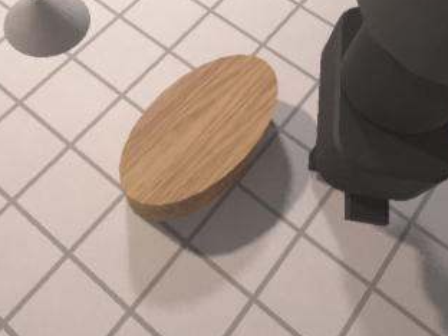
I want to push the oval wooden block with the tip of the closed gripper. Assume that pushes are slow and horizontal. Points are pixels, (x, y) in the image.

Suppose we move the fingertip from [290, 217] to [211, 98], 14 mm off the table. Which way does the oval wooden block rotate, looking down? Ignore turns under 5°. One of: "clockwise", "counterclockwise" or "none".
counterclockwise
